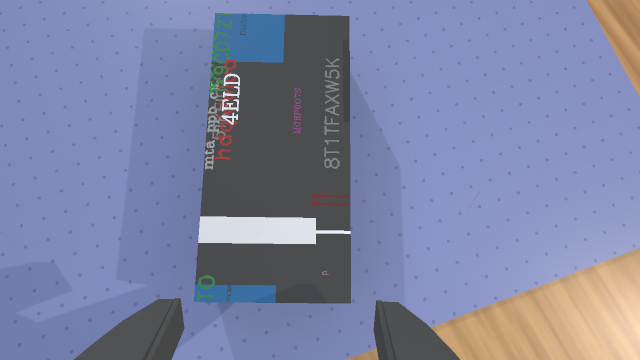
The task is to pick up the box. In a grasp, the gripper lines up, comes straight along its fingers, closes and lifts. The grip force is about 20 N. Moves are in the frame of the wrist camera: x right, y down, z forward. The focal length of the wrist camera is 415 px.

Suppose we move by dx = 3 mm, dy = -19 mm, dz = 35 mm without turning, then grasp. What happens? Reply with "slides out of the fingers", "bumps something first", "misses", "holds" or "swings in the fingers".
bumps something first

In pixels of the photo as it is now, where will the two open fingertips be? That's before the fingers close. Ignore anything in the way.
[218, 237] and [369, 239]

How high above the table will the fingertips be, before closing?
22 mm
